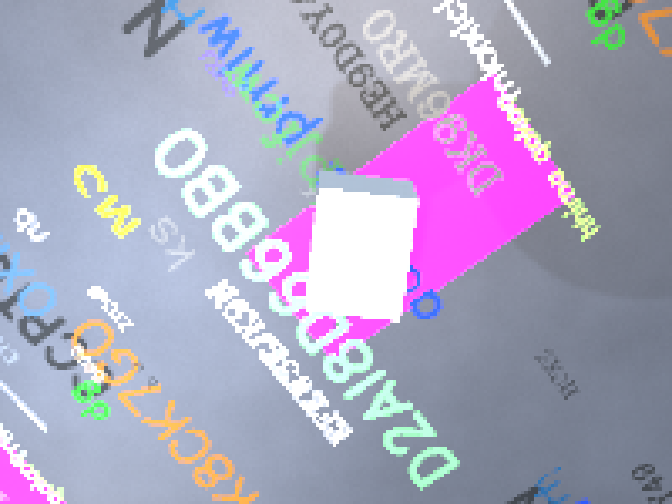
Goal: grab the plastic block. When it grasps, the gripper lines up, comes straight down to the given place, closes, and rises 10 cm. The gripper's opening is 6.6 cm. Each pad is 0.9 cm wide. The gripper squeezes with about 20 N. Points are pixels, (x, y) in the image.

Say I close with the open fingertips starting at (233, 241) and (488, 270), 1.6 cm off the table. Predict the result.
It's held firmly, and lifts cleanly.
